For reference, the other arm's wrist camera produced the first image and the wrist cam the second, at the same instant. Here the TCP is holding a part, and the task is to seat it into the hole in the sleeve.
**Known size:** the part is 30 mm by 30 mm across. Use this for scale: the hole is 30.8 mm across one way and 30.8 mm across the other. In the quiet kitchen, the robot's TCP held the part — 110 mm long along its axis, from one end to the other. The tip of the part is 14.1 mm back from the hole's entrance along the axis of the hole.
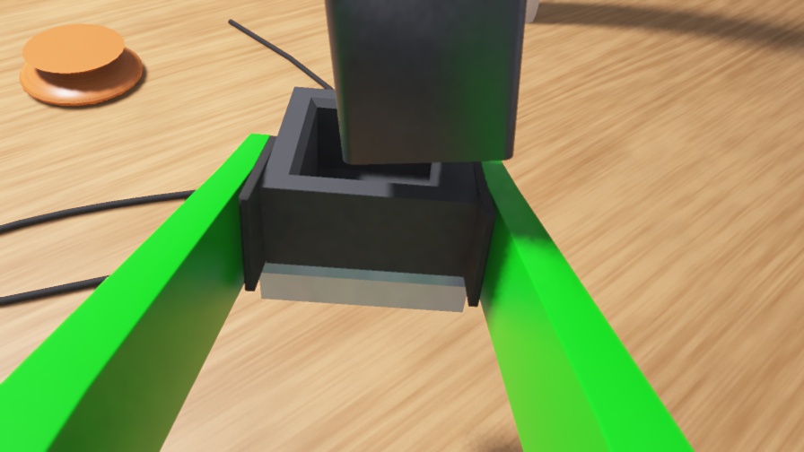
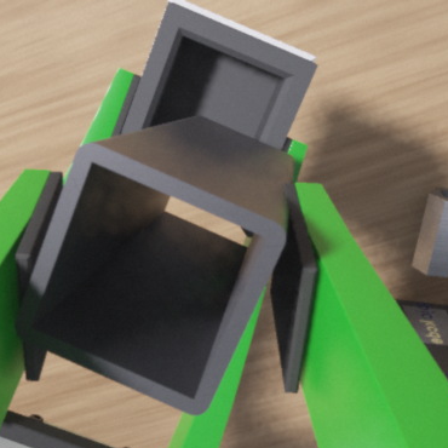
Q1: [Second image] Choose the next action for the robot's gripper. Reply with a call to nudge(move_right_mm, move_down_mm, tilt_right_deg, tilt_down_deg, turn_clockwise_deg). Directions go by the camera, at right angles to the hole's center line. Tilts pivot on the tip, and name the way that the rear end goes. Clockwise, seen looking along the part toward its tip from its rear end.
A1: nudge(-3.3, -18.6, 6, 5, 0)
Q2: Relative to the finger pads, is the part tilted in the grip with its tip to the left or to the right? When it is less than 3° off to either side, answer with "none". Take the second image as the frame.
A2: Right
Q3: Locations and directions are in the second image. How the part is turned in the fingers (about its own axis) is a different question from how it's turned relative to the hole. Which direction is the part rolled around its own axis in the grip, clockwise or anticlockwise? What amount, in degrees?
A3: Clockwise, 20°
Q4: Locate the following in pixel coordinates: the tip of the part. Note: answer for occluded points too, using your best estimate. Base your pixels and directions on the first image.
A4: (426, 122)
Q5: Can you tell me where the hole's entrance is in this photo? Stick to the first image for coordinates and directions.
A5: (375, 138)
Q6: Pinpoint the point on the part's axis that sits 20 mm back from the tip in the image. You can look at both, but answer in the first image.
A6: (424, 18)
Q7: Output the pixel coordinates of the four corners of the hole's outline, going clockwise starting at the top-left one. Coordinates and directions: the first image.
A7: (316, 100), (439, 111), (444, 182), (298, 170)
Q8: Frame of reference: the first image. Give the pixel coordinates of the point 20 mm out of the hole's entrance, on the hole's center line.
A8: (380, 55)
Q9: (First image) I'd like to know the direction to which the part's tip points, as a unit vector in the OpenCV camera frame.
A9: [0.04, 0.80, 0.60]
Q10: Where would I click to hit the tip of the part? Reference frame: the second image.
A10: (224, 187)
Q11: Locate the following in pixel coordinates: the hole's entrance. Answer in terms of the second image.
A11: (213, 110)
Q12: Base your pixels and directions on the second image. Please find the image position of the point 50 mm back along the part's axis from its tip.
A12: (200, 215)
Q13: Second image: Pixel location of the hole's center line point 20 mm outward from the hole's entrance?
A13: (212, 120)
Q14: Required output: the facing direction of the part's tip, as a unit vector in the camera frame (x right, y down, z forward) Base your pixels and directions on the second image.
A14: [0.14, -0.27, 0.95]
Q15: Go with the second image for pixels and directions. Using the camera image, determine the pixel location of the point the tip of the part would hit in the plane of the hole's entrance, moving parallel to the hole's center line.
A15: (224, 176)
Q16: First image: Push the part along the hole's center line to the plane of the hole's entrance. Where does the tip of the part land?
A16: (418, 182)
